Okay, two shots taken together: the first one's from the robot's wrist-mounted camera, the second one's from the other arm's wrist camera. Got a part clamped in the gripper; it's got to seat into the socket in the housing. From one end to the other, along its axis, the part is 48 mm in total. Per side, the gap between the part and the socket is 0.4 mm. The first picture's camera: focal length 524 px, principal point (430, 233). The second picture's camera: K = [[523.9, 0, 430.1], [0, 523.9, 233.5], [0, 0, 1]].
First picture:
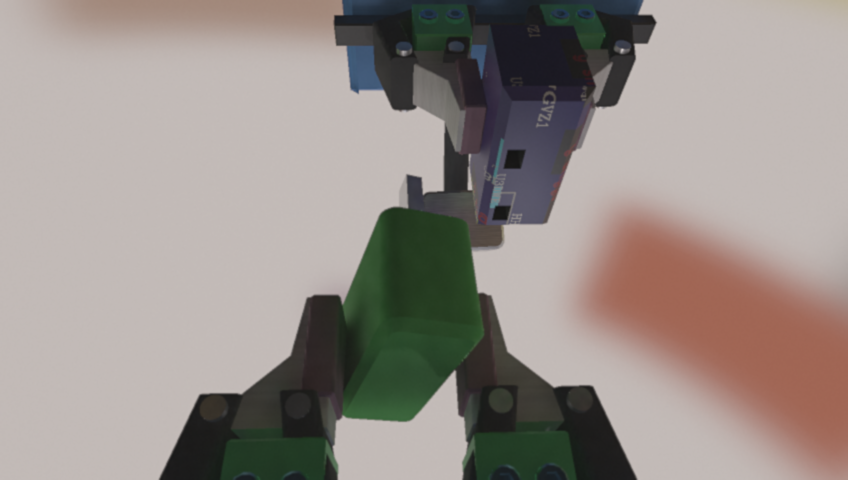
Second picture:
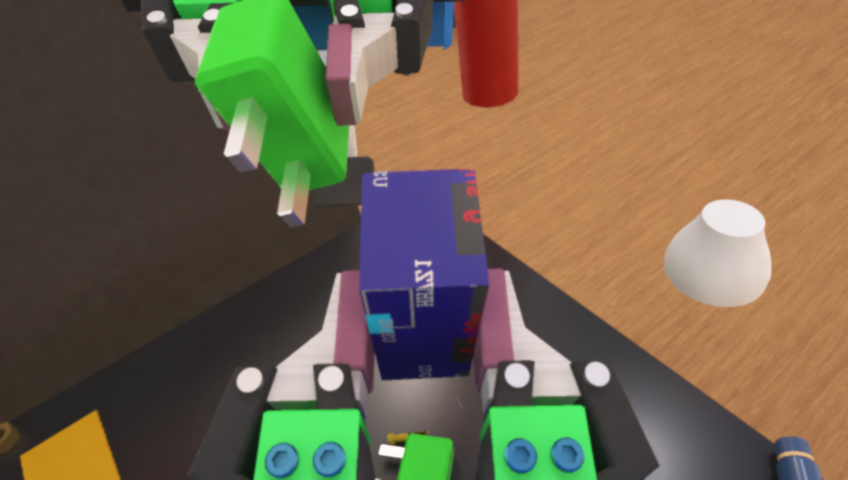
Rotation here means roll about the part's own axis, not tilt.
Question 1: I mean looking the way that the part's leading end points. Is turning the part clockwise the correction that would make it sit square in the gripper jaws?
No
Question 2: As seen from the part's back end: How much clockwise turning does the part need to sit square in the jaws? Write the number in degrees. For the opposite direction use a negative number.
-17.0
